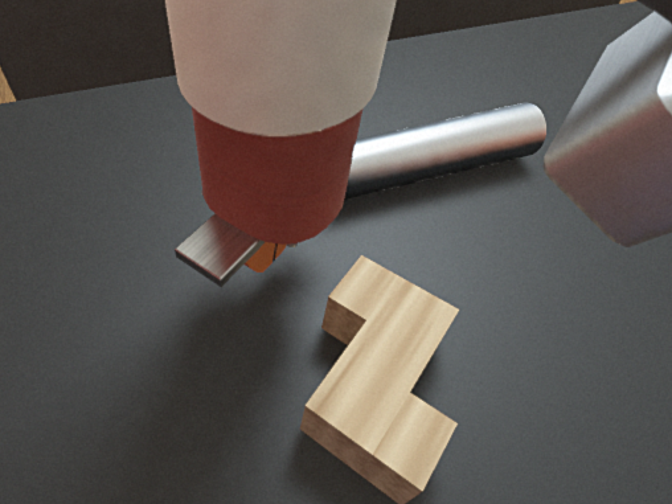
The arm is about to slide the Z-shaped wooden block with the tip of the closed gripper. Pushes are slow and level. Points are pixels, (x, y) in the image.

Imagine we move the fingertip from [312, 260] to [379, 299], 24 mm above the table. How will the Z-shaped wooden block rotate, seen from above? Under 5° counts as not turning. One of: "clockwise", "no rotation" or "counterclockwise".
clockwise
